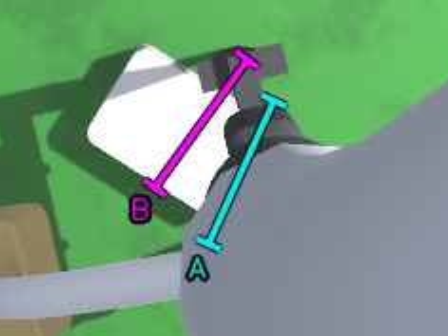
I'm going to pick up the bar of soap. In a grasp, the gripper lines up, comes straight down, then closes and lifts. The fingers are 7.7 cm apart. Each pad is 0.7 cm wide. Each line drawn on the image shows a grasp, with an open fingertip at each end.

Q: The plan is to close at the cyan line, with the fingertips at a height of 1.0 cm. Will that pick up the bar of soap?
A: Yes.
